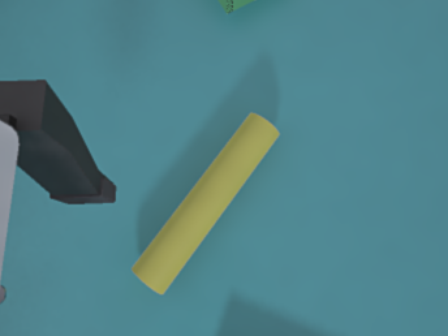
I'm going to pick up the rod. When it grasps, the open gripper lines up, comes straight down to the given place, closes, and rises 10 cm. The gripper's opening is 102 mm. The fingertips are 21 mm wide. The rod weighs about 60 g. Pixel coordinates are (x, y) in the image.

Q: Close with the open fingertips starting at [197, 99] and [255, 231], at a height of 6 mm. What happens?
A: It's held firmly, and lifts cleanly.
